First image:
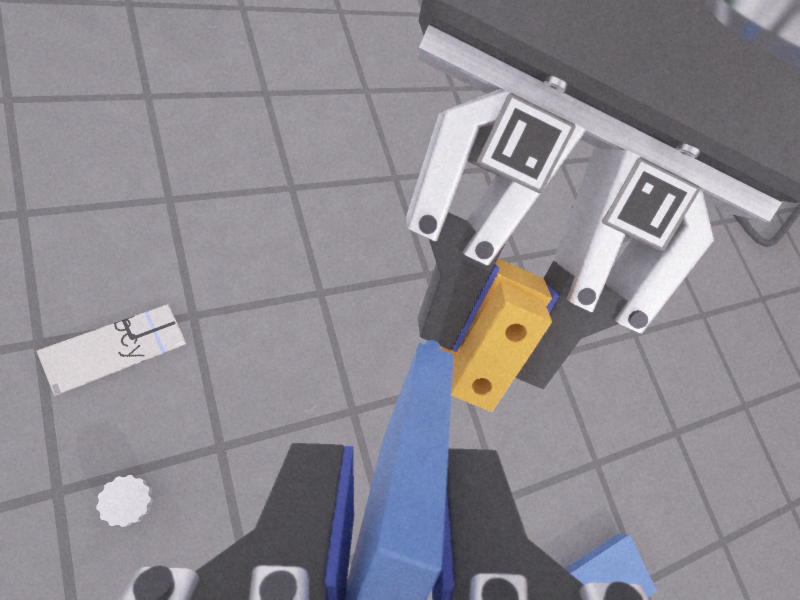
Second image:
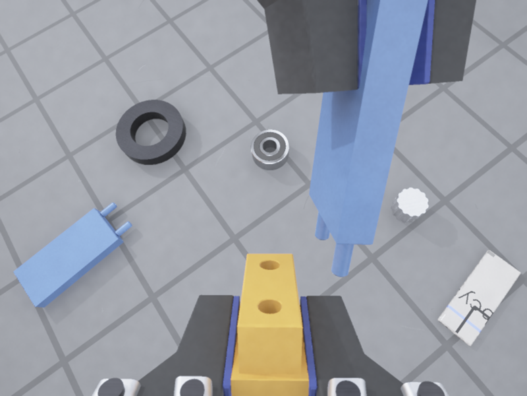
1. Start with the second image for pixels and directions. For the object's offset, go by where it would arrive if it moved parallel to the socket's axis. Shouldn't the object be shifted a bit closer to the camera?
Yes
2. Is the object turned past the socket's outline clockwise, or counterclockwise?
counterclockwise
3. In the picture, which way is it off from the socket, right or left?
right
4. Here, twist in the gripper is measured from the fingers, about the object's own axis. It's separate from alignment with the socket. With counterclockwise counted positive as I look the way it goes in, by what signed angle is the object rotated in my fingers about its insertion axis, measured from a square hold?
-16°
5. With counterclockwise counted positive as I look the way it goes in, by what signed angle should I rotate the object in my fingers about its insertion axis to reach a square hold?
16°
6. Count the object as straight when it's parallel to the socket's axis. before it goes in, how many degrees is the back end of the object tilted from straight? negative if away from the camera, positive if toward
+3°
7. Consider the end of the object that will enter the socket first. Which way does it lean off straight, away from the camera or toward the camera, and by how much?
Away from the camera, 3°
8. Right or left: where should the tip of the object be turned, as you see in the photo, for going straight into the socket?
right
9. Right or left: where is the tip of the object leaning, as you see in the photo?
left
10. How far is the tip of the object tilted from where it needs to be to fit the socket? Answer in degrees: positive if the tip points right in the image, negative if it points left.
-5°
